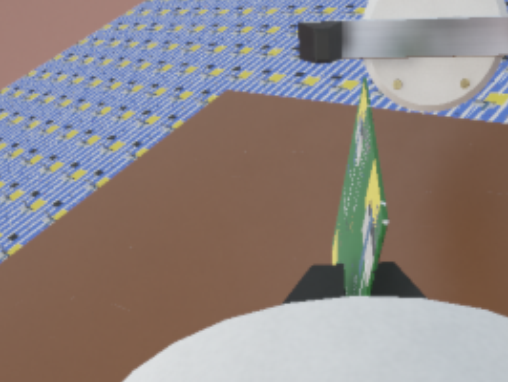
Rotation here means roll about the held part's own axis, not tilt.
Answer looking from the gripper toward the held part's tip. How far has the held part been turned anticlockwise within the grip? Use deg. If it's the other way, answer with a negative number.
-12
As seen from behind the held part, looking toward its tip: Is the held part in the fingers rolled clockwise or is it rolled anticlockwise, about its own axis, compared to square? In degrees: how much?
12° clockwise
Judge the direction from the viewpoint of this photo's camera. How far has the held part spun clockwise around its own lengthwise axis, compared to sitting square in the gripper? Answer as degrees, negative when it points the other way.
12
